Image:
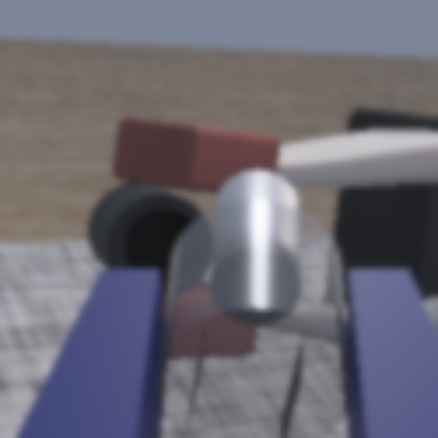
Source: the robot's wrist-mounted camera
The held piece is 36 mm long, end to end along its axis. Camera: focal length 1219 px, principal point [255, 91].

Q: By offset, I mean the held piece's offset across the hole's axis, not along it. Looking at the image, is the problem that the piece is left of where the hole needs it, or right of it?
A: It's right of it.
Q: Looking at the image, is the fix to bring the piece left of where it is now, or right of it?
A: The fix is to bring it left.
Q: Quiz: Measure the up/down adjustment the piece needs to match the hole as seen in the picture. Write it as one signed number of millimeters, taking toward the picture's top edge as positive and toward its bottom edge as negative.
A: -9.0 mm
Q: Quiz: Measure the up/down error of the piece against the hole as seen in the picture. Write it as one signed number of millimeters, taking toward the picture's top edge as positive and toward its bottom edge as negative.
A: +9.0 mm
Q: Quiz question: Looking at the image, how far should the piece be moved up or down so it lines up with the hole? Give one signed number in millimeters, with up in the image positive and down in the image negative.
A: -9.0 mm
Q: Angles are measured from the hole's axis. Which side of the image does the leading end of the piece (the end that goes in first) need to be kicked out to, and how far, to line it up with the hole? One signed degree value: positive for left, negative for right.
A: 14.7°
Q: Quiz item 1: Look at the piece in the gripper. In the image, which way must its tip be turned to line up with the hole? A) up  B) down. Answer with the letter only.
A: B
